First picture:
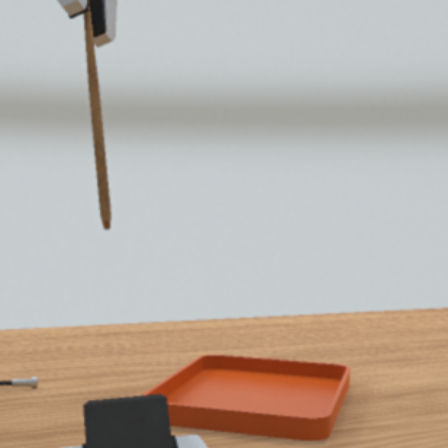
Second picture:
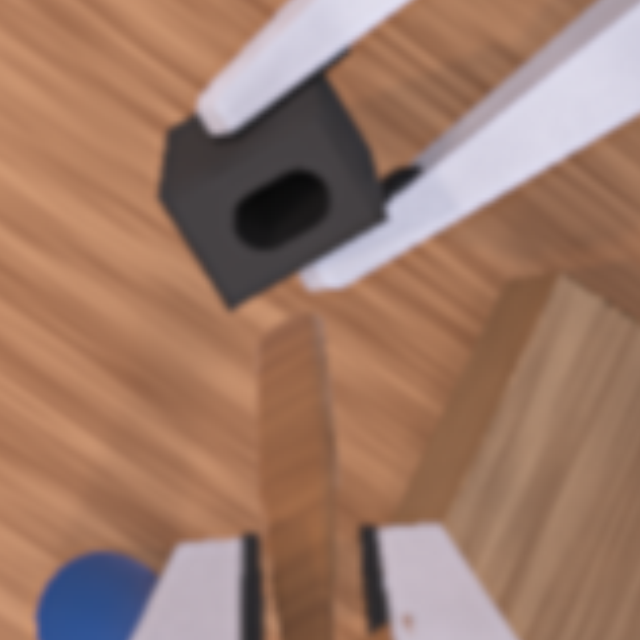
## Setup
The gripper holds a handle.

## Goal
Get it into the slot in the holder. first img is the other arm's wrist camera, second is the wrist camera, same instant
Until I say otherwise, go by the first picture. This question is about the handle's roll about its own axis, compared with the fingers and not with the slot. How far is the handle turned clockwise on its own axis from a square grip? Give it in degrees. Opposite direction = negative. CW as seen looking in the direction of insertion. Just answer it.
-27

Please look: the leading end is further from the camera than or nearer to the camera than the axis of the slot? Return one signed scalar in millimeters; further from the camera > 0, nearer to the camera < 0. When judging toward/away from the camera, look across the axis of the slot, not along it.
0.2

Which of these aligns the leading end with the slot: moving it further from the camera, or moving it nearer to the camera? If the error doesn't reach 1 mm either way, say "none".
none

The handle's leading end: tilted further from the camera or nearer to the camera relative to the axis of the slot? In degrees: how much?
0 degrees

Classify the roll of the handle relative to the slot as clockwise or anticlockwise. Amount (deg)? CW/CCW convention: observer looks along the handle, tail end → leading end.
0 degrees
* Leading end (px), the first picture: (106, 225)
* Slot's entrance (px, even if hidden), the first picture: (124, 408)
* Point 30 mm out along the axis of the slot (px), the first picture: (113, 294)
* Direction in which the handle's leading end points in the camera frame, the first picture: [0.10, 0.94, -0.34]
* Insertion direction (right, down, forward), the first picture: [0.10, 0.94, -0.33]
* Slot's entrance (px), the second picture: (281, 210)
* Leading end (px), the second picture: (289, 325)
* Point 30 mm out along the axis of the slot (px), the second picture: (286, 273)
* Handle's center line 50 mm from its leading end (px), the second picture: (299, 496)
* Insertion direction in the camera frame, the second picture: [-0.07, -0.25, 0.97]
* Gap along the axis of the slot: 49.8 mm
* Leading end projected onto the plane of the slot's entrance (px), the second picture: (281, 212)
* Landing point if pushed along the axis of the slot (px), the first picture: (123, 408)
